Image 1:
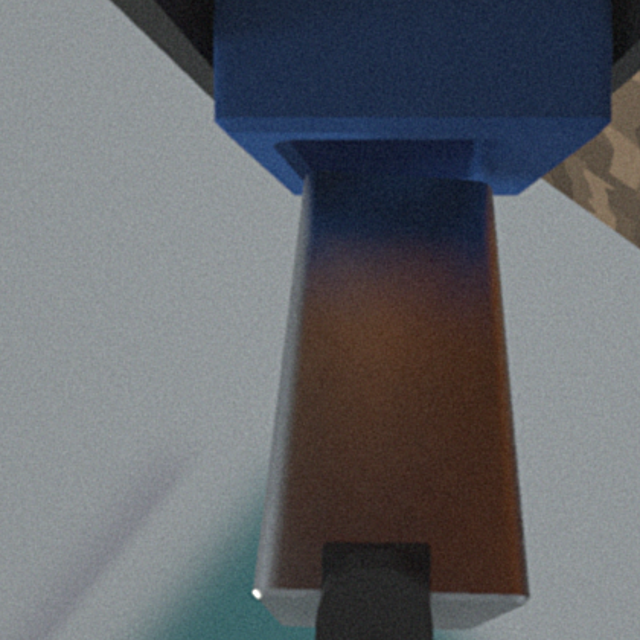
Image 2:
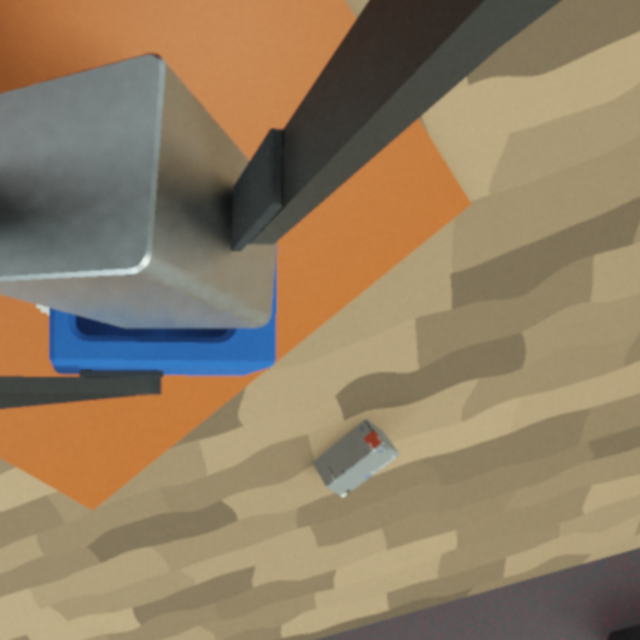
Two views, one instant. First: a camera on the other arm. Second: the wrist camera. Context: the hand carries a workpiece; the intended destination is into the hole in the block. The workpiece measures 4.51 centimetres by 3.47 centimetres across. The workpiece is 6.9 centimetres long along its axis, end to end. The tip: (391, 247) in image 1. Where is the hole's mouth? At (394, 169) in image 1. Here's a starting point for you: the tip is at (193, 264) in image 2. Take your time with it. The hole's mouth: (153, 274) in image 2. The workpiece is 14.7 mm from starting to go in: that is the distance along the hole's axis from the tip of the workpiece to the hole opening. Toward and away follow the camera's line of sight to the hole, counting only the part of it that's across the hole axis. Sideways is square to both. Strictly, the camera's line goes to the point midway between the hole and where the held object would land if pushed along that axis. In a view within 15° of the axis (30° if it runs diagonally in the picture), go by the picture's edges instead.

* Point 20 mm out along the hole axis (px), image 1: (394, 271)
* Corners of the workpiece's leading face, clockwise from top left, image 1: (307, 169), (491, 181), (454, 305), (315, 298)
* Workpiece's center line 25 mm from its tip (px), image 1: (389, 354)
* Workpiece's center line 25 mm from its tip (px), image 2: (152, 241)
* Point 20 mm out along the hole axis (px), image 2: (162, 255)
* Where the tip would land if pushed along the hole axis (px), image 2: (184, 277)
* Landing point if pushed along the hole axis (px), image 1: (391, 177)

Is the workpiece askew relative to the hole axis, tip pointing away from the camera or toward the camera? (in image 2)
Away

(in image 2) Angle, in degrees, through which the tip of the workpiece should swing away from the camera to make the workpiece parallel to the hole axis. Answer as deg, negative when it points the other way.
-18

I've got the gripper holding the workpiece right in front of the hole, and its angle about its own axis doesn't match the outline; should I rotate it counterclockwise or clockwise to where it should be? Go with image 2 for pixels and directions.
Rotate it 4° counterclockwise.

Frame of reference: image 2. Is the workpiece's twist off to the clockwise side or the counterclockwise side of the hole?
clockwise

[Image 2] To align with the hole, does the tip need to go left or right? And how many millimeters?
8.2 mm left

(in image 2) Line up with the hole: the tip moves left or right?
Left

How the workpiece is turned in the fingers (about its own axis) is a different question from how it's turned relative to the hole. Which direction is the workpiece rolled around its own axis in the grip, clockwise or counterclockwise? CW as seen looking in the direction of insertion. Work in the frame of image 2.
Clockwise

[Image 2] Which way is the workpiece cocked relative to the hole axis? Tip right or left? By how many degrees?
28° right

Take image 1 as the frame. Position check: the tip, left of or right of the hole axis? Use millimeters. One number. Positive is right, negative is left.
-0.6

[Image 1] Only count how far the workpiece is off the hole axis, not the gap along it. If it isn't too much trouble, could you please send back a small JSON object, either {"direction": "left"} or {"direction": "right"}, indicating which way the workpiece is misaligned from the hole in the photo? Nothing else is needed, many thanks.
{"direction": "left"}

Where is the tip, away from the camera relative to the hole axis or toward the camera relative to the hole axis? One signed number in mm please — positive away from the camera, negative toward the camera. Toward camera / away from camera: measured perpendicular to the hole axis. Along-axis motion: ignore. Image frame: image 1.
9.0

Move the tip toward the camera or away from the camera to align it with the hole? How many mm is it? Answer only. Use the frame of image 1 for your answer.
9.0 mm toward
